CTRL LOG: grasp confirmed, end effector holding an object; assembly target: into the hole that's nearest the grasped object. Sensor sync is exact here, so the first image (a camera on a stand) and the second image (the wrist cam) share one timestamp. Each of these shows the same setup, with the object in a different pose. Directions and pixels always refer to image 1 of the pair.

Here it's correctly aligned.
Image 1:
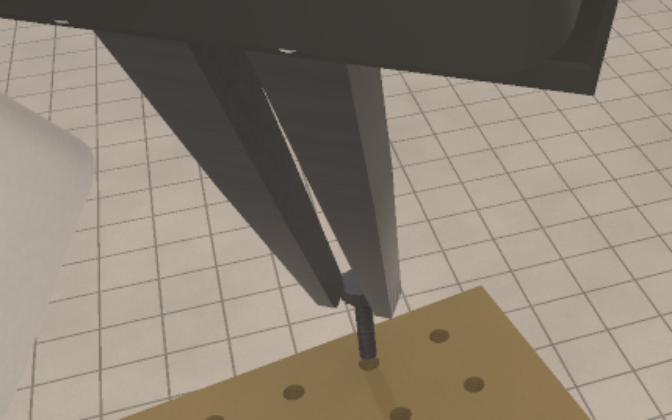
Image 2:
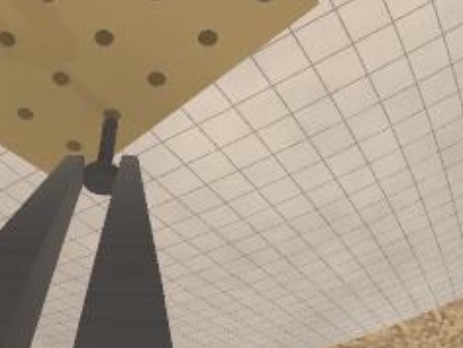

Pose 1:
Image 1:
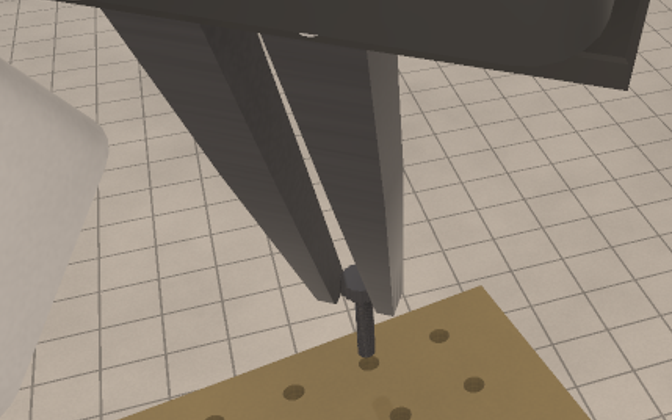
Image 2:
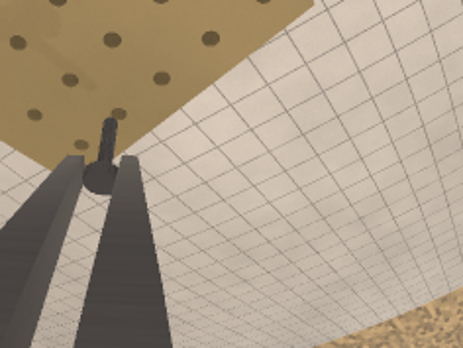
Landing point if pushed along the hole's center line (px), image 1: (369, 375)
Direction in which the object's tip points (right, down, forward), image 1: [-0.04, 0.87, 0.49]

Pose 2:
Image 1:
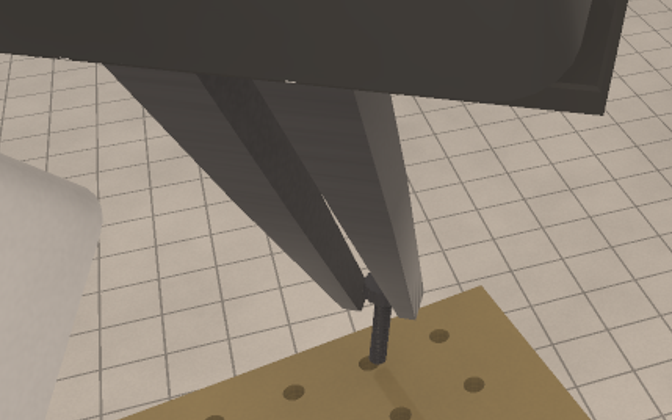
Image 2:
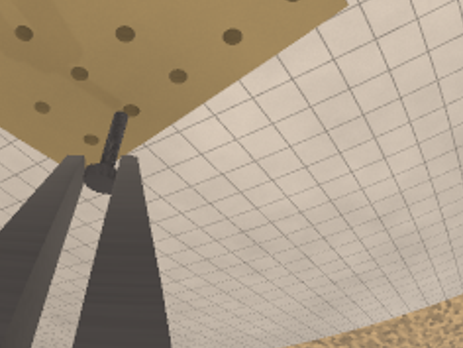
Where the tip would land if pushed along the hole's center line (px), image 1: (378, 366)
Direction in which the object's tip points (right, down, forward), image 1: [-0.15, 0.90, 0.41]

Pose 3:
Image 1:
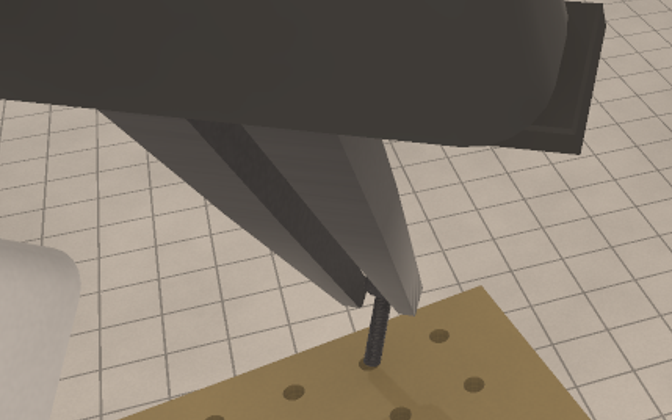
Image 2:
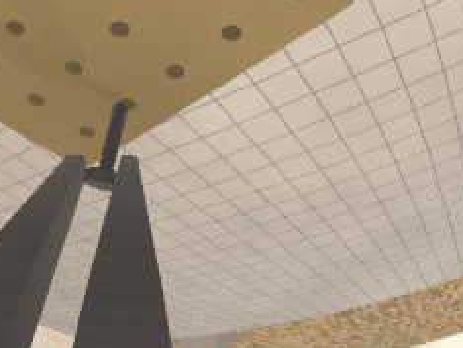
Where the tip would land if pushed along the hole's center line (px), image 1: (372, 368)
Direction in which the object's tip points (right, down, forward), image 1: [-0.20, 0.95, 0.24]

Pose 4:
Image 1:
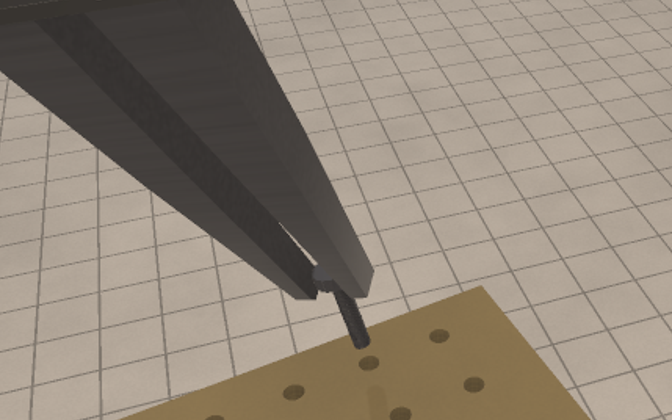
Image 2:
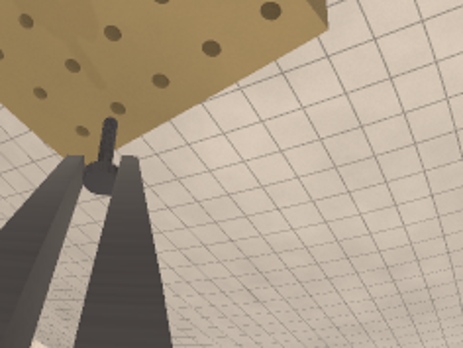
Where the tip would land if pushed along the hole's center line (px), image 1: (364, 366)
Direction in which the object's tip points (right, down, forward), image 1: [0.23, 0.87, 0.43]
